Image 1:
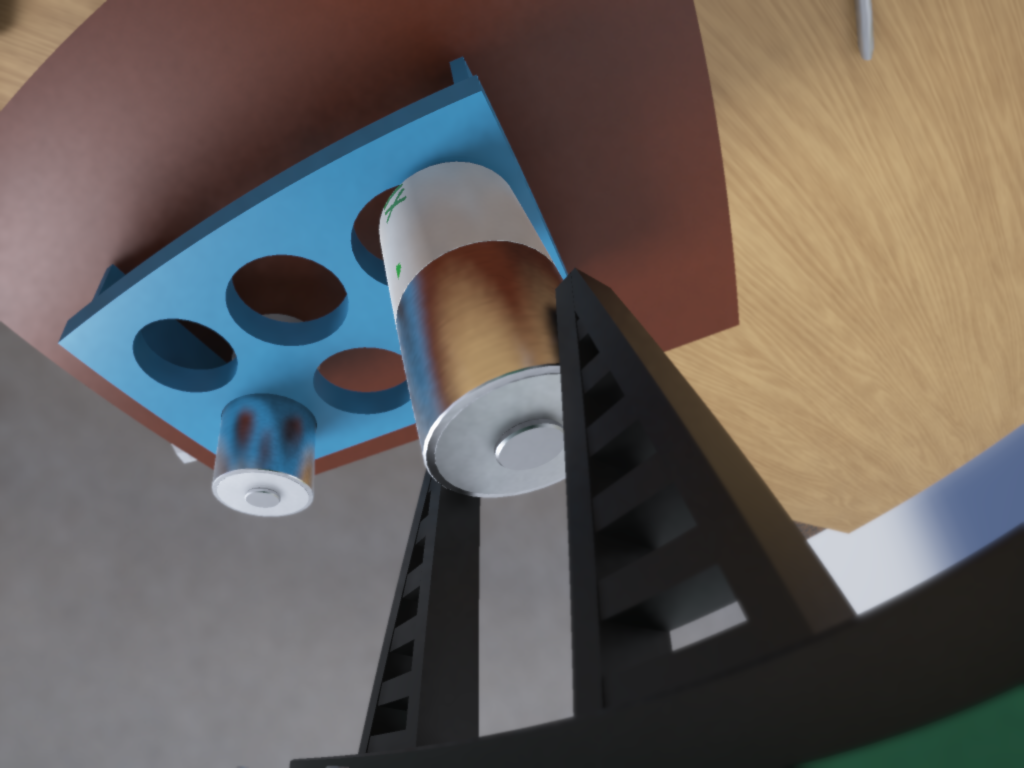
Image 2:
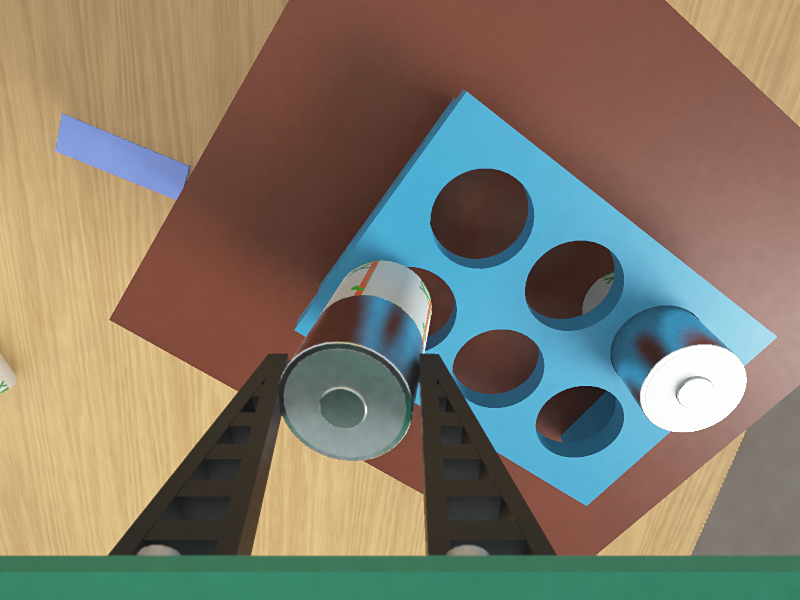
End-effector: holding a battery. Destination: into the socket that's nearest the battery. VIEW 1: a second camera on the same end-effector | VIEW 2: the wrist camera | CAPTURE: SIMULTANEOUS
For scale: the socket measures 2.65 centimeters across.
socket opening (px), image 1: (420, 240)
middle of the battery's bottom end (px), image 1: (449, 224)
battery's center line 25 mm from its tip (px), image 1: (481, 310)
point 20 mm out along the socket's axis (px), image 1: (425, 314)
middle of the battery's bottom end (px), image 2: (383, 306)
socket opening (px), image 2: (408, 311)
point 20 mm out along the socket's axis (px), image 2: (409, 347)
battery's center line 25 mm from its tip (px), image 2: (367, 346)
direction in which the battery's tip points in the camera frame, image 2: [0.12, -0.36, 0.92]
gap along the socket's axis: 1.7 mm
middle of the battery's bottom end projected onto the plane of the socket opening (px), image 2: (383, 303)
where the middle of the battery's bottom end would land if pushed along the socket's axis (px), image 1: (449, 219)
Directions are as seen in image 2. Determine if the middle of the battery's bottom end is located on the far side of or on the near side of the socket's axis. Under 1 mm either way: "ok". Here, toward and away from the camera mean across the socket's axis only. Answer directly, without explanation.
near side
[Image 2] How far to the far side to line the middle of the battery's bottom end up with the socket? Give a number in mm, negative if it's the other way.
2.5
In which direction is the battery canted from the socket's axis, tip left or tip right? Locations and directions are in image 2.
right
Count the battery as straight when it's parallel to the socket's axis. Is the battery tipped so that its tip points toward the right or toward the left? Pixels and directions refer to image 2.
Its tip points toward the right.
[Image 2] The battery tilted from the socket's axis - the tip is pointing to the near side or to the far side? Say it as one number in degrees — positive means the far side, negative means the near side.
3
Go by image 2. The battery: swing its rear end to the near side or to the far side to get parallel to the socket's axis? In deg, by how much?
3 degrees to the far side
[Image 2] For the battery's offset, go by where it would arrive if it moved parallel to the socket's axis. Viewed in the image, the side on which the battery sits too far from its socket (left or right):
Left
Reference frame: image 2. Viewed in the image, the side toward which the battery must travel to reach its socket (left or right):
Right
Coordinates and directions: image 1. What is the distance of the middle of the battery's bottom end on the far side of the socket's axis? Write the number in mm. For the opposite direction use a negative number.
-4.3
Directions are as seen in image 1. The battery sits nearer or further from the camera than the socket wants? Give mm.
Nearer, 4.3 mm.
